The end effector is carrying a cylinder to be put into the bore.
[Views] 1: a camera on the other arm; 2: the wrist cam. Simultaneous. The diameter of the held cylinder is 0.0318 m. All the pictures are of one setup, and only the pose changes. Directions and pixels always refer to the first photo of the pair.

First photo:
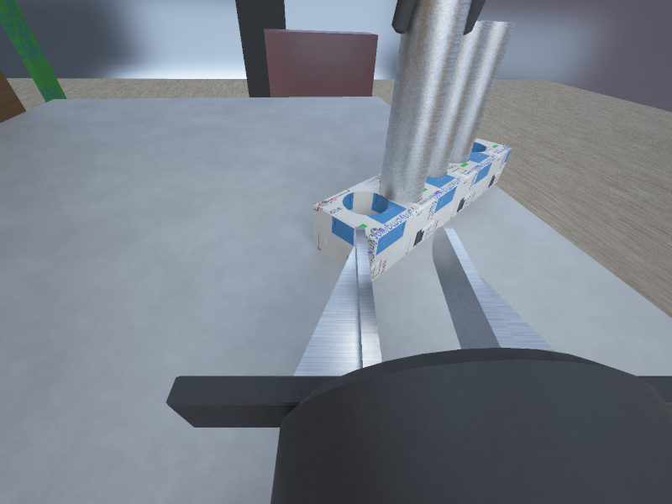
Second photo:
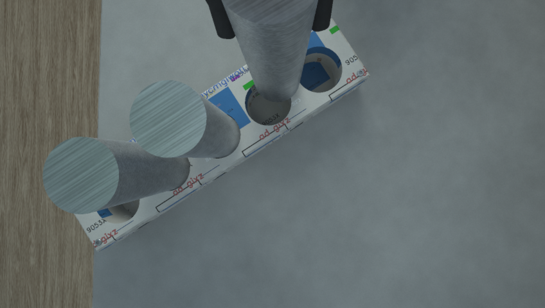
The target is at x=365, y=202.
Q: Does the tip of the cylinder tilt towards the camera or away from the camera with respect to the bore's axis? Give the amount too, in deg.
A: 0°
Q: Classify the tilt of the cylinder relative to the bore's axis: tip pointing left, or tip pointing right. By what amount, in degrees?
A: 0°
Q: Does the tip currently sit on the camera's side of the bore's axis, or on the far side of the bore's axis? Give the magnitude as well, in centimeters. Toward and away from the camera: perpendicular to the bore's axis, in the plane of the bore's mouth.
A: Far side, 1.9 cm

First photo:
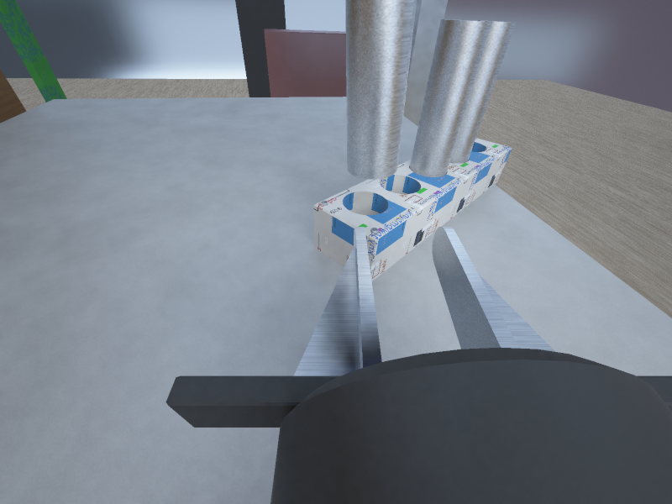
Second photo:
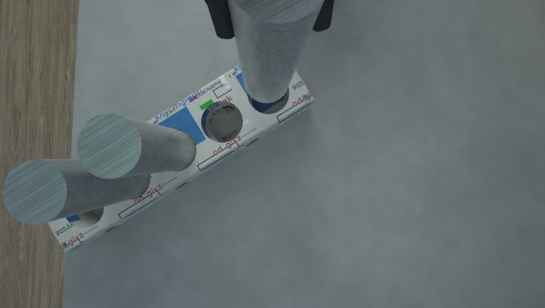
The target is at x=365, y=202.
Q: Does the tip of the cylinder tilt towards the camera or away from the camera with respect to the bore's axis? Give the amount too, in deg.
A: Away, 2°
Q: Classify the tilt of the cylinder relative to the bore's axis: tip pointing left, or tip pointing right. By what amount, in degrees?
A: Right, 4°
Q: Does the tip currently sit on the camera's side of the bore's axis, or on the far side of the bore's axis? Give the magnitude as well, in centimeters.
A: Camera's side, 0.3 cm

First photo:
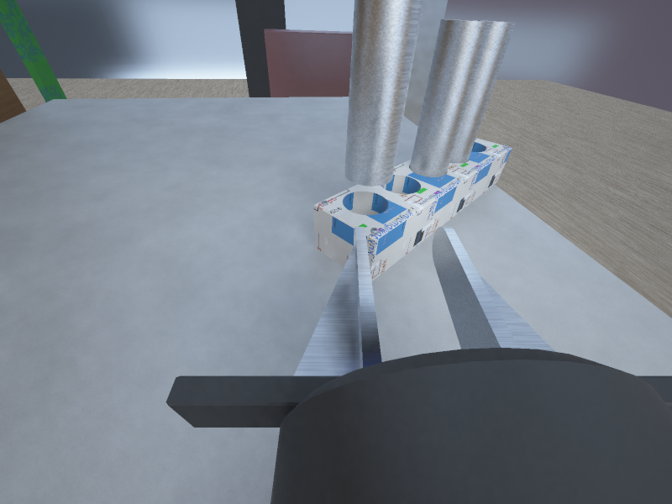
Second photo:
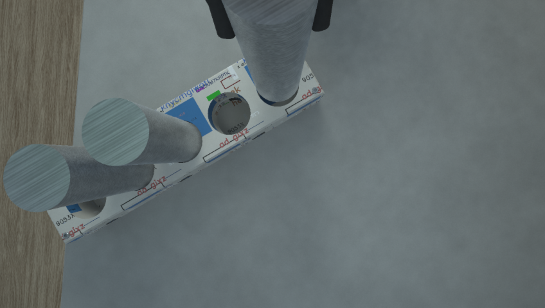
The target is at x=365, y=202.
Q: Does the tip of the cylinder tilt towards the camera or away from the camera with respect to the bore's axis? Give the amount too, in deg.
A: 0°
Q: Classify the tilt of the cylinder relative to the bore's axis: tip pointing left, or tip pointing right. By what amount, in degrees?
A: 0°
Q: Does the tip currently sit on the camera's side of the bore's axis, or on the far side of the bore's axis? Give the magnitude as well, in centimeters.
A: 0.0 cm

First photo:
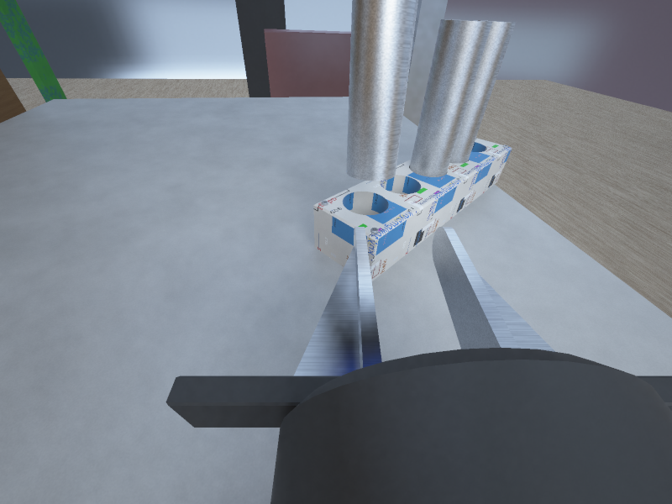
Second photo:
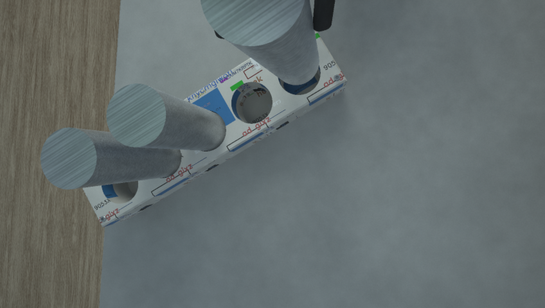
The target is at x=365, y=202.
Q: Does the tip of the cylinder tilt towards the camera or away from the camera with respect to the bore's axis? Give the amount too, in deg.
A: Towards, 7°
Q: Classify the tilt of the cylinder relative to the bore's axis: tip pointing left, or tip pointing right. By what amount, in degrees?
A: Right, 2°
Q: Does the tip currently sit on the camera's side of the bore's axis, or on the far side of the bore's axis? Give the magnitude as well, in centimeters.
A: Camera's side, 0.2 cm

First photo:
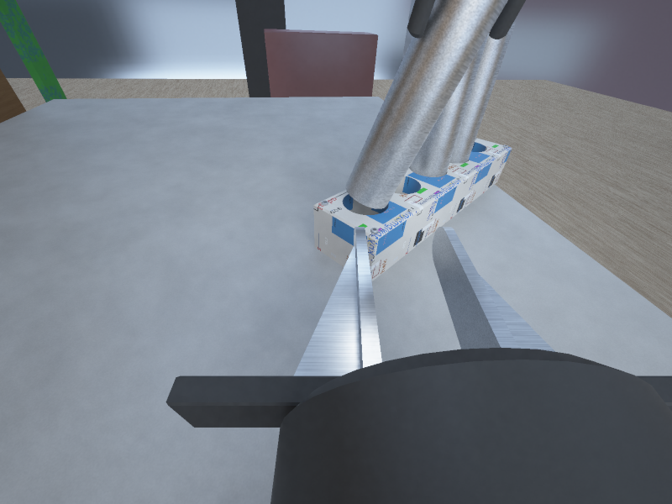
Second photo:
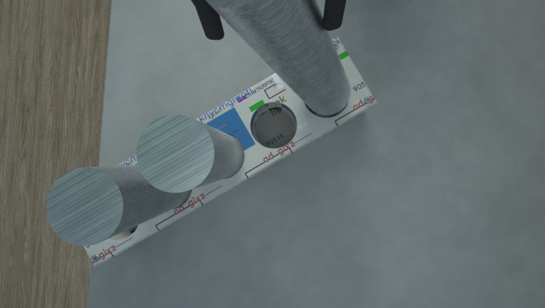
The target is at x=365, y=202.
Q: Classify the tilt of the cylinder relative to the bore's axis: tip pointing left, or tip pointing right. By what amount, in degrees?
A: Left, 19°
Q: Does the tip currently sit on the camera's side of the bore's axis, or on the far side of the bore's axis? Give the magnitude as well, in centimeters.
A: 0.0 cm

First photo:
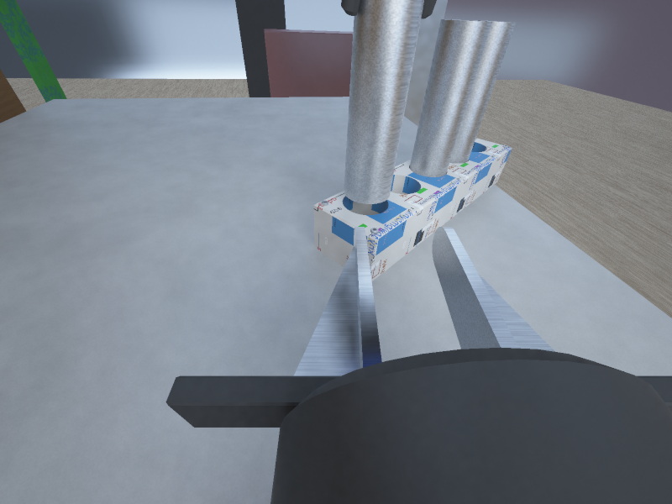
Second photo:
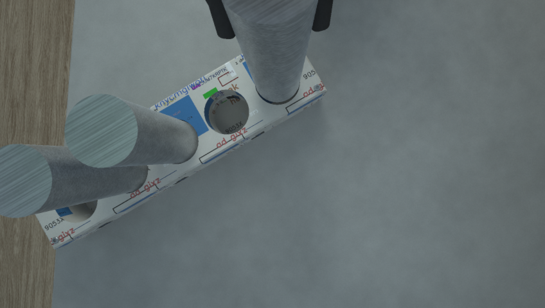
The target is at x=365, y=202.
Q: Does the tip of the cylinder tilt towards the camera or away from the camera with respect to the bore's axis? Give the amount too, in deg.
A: 0°
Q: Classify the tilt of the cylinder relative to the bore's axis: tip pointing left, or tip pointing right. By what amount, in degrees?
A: 0°
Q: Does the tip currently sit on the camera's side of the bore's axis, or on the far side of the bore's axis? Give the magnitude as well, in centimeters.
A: 0.0 cm
